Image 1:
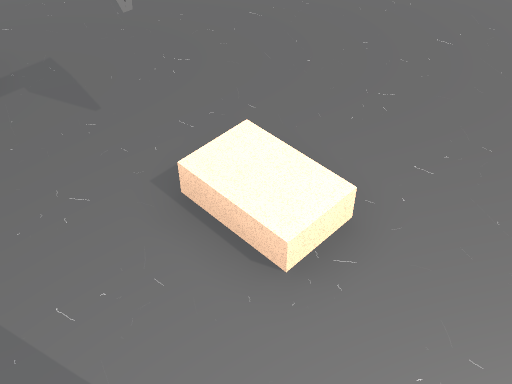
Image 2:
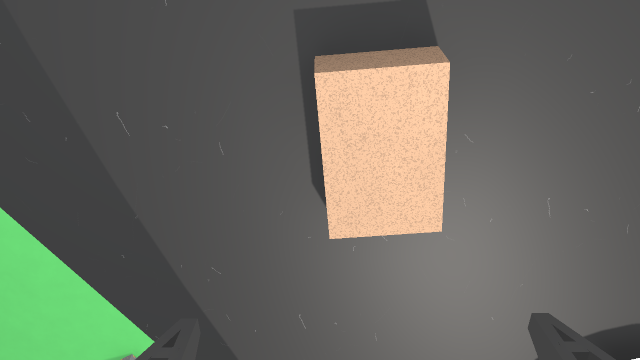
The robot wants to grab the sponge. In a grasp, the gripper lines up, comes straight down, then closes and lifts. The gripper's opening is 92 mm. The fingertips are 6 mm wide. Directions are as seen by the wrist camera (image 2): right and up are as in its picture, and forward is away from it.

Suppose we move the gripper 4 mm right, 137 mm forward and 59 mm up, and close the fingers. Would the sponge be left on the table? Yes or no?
Yes

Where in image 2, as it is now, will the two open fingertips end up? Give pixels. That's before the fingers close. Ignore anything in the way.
[265, 147] and [431, 144]

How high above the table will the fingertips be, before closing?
11 mm

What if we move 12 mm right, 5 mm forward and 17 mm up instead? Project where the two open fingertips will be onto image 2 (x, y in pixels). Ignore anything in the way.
[244, 261] and [563, 256]

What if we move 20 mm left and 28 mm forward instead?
[159, 301] and [433, 296]

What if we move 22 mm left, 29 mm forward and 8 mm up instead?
[155, 278] and [428, 274]
